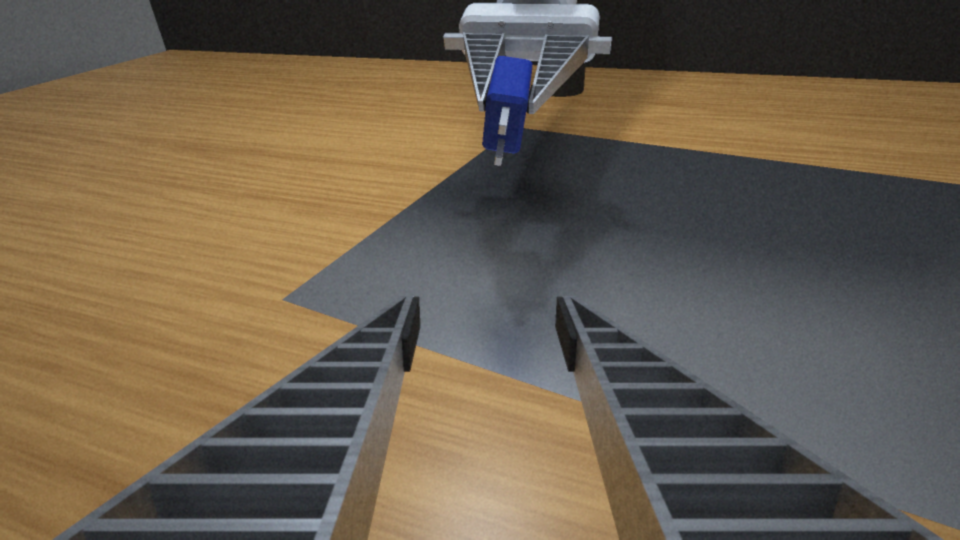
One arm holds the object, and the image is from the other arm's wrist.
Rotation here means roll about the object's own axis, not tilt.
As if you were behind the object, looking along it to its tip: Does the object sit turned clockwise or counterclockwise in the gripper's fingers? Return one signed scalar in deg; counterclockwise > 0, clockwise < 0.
9
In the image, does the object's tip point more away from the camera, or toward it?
toward
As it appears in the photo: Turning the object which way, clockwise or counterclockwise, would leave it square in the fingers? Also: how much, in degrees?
counterclockwise, 9°
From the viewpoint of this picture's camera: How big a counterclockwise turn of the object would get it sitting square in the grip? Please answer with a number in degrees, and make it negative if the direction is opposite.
9
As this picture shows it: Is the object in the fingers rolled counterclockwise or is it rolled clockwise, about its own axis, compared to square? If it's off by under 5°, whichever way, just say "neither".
clockwise
